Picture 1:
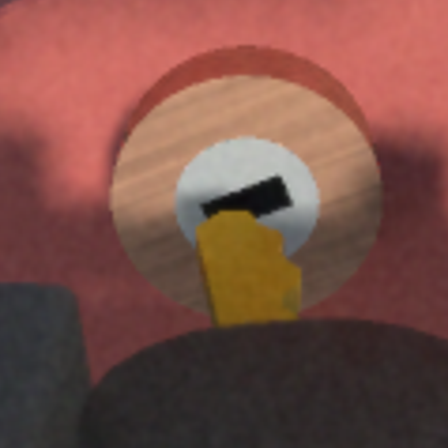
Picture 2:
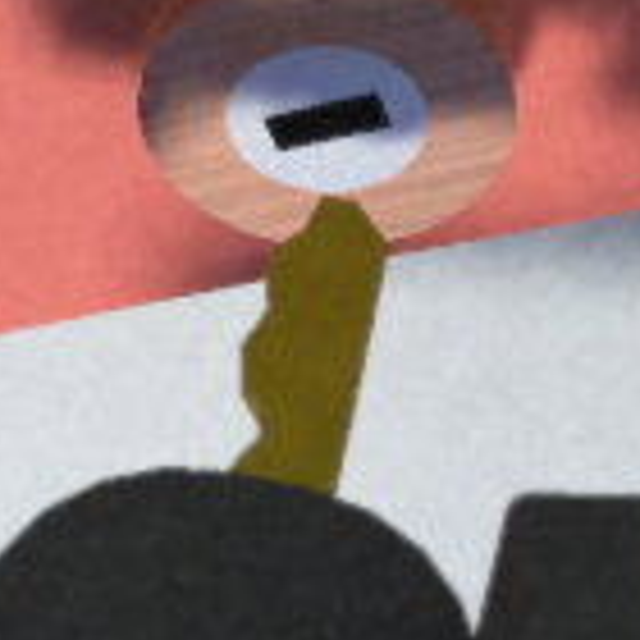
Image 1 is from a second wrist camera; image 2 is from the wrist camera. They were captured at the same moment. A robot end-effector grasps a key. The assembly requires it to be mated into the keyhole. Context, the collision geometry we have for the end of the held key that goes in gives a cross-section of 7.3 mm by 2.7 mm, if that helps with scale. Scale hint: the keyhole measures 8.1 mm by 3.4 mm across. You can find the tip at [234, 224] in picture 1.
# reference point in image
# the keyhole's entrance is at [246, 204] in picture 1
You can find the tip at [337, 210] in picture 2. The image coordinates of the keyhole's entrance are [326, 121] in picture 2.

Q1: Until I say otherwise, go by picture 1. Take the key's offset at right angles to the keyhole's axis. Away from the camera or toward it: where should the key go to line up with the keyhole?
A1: Away from it
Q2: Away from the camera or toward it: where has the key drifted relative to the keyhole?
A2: Toward it
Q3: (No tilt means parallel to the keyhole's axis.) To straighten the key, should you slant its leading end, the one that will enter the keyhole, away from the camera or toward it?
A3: toward
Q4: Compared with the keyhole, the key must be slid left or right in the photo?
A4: Right
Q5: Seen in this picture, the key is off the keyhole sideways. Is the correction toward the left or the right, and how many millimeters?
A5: Toward the right, 1.0 mm
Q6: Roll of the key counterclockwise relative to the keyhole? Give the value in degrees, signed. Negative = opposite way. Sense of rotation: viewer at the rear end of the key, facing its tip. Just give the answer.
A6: -23
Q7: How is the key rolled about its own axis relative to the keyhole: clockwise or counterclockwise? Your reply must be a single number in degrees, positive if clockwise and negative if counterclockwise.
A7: 23
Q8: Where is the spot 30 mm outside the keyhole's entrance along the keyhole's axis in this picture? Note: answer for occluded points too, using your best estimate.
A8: [240, 395]
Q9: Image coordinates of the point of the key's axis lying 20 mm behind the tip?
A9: [271, 338]
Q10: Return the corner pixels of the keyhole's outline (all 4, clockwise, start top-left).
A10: [199, 204], [280, 173], [294, 204], [214, 234]
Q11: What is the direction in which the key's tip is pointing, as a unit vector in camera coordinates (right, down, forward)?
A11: [-0.17, -0.41, 0.90]
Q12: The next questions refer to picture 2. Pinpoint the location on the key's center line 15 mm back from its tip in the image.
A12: [290, 407]
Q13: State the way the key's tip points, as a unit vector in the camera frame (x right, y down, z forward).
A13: [0.24, -0.83, 0.50]
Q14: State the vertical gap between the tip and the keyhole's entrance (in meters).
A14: 0.0067
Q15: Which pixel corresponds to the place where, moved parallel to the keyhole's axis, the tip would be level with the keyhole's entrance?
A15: [339, 137]
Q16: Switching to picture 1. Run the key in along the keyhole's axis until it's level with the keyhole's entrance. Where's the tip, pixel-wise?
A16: [236, 191]
